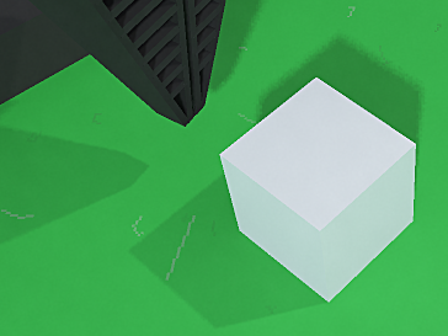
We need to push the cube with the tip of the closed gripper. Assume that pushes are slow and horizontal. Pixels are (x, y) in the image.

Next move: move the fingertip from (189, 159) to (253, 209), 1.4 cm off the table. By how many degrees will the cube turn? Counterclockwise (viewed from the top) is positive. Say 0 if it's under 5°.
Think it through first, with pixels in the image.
In the image, it goes mostly right.
The center of mass is at (322, 189). Projected to the push's height, it's at (323, 195).
The push's line passes below the center of mass.
Pushing right, below the center of mass, turns it counterclockwise.
Answer: 20
